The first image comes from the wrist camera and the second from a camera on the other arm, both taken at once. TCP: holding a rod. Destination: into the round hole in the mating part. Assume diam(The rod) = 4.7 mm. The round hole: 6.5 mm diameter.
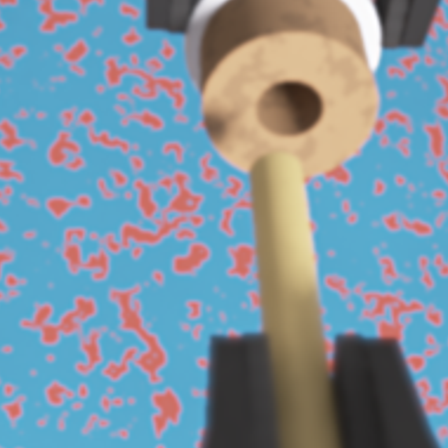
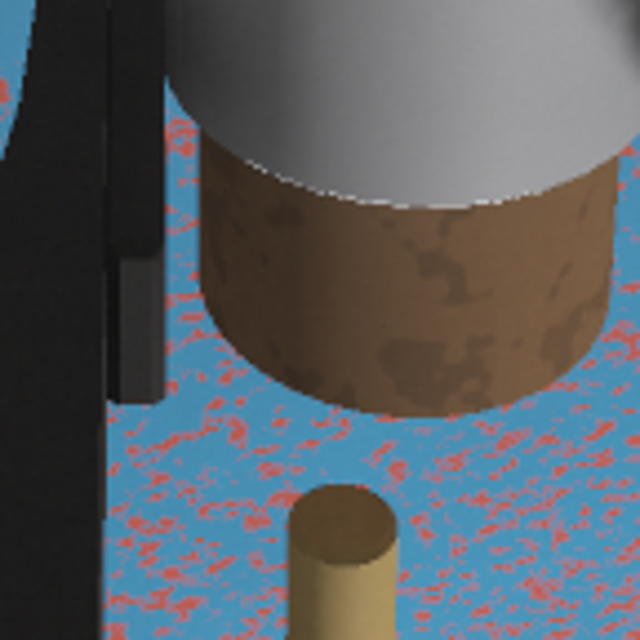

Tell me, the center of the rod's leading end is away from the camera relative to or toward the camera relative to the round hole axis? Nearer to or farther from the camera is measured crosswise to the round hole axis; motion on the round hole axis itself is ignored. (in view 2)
Toward
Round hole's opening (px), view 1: [289, 108]
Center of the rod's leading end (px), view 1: [275, 170]
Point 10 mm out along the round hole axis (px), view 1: [298, 170]
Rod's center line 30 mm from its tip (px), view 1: [302, 419]
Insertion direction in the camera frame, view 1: [0.01, -0.57, 0.82]
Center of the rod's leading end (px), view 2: [342, 517]
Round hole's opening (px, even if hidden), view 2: [402, 271]
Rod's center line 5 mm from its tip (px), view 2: [340, 607]
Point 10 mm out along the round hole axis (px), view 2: [396, 463]
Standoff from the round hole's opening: 11.8 mm
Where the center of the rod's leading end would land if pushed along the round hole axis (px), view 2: [348, 290]
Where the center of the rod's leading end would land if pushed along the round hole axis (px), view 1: [266, 97]
